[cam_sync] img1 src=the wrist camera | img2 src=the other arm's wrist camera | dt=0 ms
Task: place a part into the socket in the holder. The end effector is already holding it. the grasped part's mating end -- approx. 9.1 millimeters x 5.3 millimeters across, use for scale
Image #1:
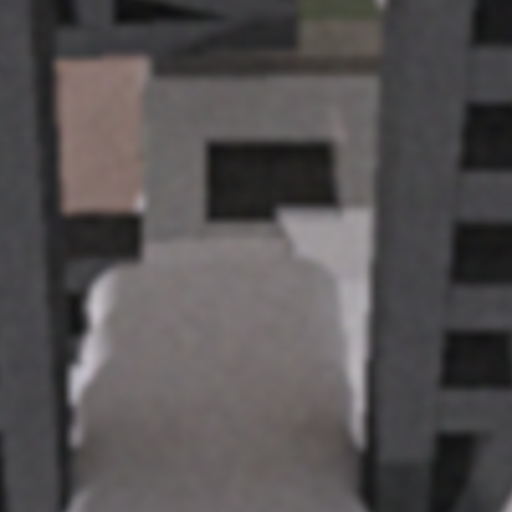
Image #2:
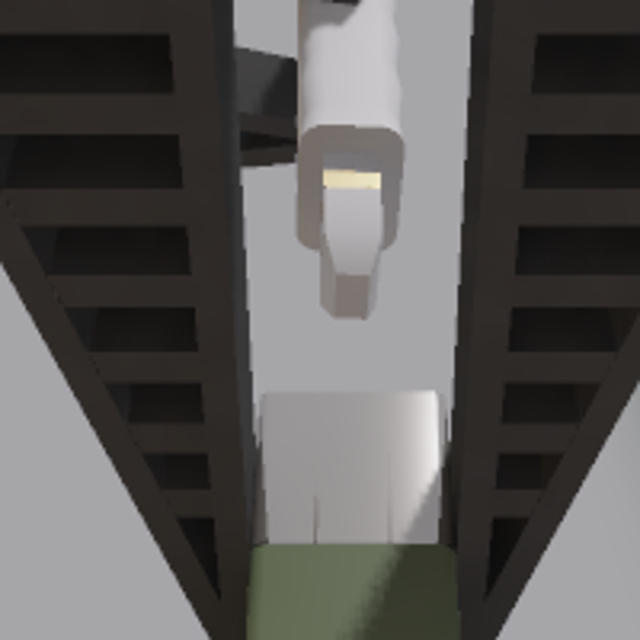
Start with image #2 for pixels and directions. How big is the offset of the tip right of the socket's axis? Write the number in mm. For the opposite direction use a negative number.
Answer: -0.1

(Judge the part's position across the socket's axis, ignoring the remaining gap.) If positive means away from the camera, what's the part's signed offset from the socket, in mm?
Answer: -4.6 mm

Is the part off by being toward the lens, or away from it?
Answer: Toward the lens, 4.6 mm.

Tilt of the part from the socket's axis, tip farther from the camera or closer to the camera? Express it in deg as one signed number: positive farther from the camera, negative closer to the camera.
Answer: 1

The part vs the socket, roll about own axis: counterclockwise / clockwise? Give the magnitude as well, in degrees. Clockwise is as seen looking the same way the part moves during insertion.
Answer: 3° counterclockwise

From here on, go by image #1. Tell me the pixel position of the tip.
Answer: (218,261)

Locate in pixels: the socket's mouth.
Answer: (275,180)

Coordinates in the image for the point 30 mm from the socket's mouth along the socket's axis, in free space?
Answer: (297,326)

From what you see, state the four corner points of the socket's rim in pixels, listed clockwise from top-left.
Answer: (205,140), (345,139), (343,221), (205,222)

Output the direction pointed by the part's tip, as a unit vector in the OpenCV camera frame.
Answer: [0.02, -0.42, 0.91]

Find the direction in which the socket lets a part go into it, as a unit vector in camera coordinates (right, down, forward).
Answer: [0.00, -0.43, 0.90]

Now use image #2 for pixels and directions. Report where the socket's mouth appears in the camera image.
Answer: (352,473)

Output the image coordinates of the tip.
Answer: (351,297)

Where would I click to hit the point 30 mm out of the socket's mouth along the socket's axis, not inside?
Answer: (352,253)

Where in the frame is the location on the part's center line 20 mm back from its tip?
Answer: (348,162)

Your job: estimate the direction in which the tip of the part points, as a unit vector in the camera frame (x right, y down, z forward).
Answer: [0.02, 0.79, -0.61]

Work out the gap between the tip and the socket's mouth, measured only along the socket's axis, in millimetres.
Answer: 17.9

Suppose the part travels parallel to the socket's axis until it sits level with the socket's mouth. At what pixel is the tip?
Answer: (351,435)

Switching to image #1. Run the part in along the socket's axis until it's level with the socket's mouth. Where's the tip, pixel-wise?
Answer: (212,179)

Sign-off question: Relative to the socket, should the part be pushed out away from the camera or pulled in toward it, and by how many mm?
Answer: Out away from the camera, 0.6 mm

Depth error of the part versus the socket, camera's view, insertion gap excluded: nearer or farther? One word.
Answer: nearer
